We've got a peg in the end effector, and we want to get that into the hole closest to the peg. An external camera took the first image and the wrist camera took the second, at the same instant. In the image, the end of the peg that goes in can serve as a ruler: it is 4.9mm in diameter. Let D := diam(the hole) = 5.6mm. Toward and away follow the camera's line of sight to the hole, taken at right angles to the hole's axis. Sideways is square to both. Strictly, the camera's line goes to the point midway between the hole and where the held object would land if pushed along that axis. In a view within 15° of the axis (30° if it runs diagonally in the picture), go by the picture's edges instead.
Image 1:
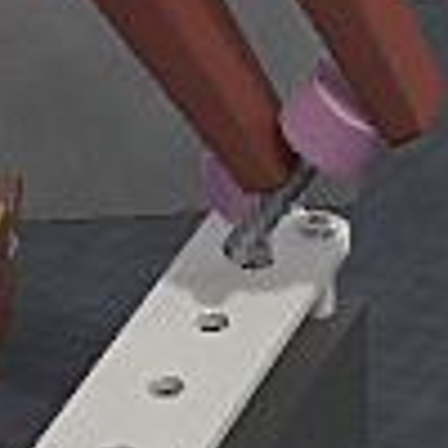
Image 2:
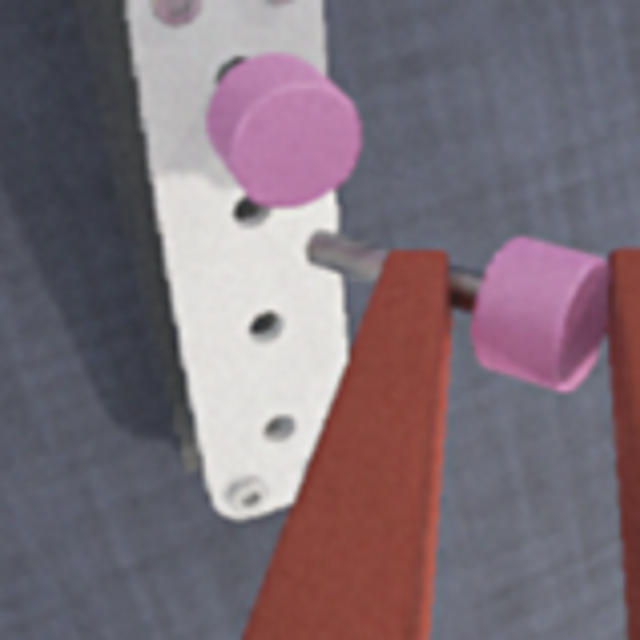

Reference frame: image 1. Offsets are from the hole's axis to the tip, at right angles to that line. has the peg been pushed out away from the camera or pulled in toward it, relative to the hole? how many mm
pulled in toward the camera, 1.0 mm

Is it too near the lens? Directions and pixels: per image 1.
Yes

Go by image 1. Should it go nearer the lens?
No

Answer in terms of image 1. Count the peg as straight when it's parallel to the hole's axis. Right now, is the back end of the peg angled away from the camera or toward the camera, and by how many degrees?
Toward the camera, 11.5 degrees

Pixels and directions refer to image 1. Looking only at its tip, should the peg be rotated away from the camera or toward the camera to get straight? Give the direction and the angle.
Toward the camera, 11.5°

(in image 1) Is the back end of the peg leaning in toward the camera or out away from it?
toward

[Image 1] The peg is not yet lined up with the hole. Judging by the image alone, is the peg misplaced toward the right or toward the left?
Toward the right

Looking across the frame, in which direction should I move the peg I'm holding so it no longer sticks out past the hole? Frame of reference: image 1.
To the left.

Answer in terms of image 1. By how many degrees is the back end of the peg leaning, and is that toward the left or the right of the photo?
30.8°, toward the right.
